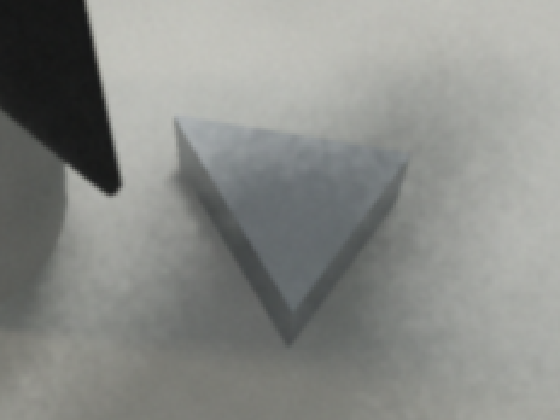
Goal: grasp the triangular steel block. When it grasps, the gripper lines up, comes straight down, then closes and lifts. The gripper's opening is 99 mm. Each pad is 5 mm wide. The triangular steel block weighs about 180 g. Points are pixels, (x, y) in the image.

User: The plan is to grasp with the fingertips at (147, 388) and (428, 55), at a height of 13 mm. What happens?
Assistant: It's held firmly, and lifts cleanly.
